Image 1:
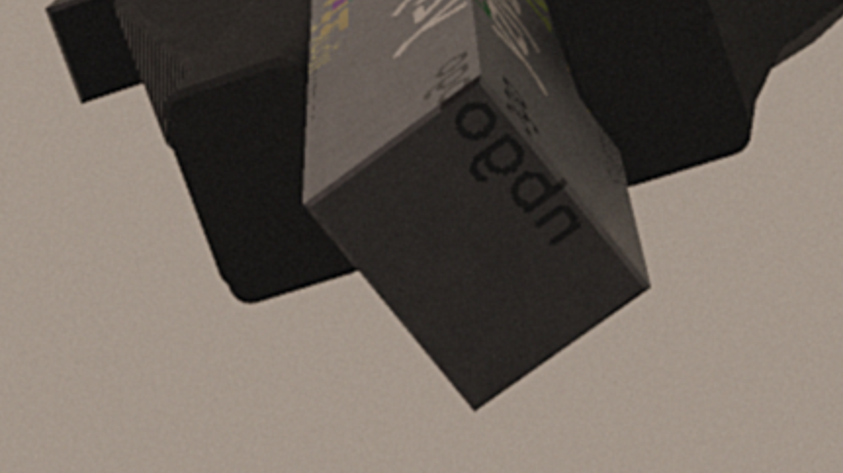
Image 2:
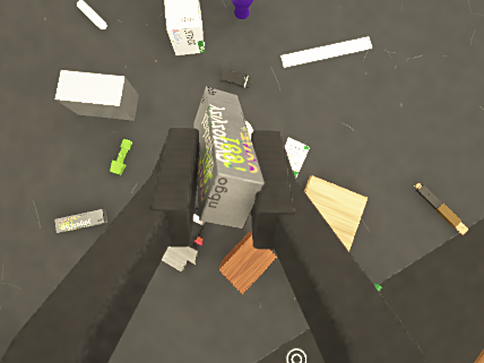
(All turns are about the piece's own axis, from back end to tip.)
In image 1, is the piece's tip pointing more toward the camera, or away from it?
Toward
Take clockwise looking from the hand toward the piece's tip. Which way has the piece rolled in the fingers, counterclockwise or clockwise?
Clockwise
